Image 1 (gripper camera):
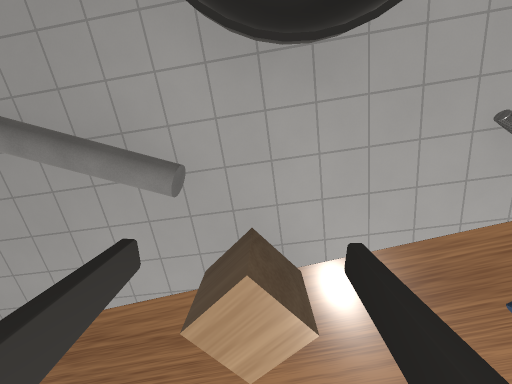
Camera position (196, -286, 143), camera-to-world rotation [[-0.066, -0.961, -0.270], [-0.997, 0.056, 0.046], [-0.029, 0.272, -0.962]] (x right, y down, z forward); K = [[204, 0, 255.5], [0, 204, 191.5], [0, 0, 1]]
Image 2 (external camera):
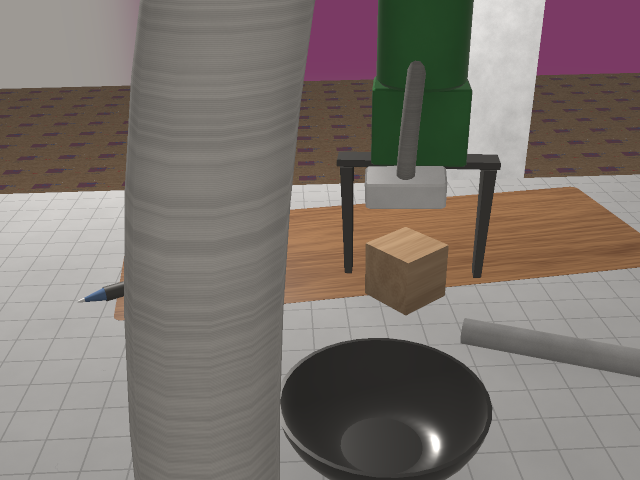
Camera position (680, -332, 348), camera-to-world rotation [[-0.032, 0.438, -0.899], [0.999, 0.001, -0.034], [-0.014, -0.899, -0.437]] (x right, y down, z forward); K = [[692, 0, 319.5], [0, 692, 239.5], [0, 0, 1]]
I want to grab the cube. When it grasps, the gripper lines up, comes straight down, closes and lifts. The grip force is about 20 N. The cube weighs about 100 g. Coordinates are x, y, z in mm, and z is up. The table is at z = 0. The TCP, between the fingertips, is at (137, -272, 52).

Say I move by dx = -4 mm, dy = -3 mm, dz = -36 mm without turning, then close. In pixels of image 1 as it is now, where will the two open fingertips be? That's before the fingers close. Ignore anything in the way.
(174, 228) and (328, 231)

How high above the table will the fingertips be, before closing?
16 mm

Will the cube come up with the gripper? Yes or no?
No

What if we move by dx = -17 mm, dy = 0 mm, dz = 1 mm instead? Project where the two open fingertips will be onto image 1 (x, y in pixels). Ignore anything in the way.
(145, 281) and (344, 286)

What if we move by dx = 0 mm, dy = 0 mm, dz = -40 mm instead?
(171, 221) and (322, 223)

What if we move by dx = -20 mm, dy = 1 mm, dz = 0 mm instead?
(146, 285) and (342, 289)

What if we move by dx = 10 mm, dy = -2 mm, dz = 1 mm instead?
(138, 236) and (352, 240)

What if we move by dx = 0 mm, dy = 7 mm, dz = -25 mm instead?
(150, 231) and (318, 234)

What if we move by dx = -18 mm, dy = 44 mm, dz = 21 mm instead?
(25, 319) and (260, 326)

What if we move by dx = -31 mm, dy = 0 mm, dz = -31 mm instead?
(174, 267) and (325, 270)

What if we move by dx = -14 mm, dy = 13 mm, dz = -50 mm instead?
(163, 233) and (300, 235)
